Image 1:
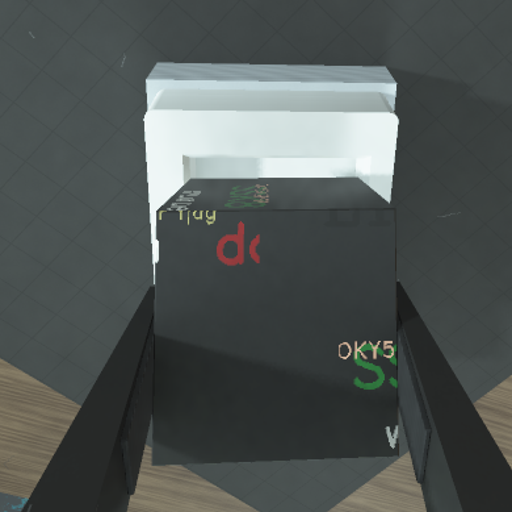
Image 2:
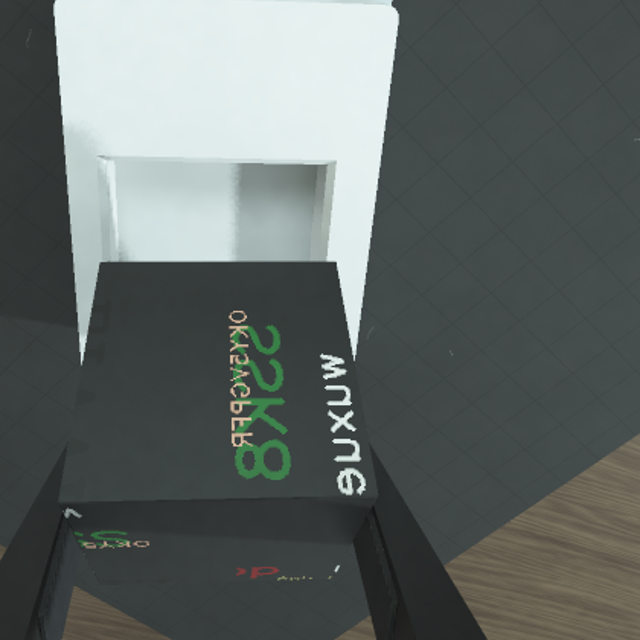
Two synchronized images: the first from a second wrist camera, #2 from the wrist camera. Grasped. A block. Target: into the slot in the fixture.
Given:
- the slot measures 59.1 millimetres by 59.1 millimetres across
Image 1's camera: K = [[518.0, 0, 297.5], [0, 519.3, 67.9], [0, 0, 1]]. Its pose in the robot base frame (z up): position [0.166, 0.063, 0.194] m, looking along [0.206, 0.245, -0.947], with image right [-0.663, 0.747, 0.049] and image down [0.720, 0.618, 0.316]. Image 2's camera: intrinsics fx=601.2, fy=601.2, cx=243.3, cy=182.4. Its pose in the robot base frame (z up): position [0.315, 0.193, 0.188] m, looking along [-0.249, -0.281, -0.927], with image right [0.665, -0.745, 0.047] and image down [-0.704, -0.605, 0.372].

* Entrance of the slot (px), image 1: (275, 235)
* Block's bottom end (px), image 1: (274, 263)
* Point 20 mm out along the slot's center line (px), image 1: (276, 274)
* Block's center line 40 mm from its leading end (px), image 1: (276, 315)
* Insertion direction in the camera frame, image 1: [-0.05, -0.32, 0.95]
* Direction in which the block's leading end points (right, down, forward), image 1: [-0.05, 0.07, 1.00]
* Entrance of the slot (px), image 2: (215, 263)
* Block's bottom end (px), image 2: (218, 325)
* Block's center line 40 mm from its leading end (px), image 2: (218, 495)
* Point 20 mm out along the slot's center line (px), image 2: (216, 302)
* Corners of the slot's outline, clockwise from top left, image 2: (104, 163), (328, 167), (311, 349), (114, 349)
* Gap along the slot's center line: 21.6 mm
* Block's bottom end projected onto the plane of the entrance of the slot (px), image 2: (217, 280)
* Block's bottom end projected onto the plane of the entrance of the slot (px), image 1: (274, 221)
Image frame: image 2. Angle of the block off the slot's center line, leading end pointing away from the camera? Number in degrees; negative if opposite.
-22
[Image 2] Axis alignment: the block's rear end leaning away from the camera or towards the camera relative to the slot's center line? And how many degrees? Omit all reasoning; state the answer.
Away, 22°
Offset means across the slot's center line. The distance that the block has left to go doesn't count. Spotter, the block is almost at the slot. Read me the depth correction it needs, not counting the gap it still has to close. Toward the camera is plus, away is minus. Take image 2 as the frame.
+5.7 mm
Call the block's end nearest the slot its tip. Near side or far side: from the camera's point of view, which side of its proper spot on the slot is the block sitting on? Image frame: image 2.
Far side
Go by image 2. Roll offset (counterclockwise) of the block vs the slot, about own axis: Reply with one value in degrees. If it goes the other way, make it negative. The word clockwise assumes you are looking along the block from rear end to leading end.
1
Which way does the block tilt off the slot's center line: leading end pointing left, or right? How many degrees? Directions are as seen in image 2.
0°
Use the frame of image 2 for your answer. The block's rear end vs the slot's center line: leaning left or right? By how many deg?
0°
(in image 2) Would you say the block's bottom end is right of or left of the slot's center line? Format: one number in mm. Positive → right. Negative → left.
0.5
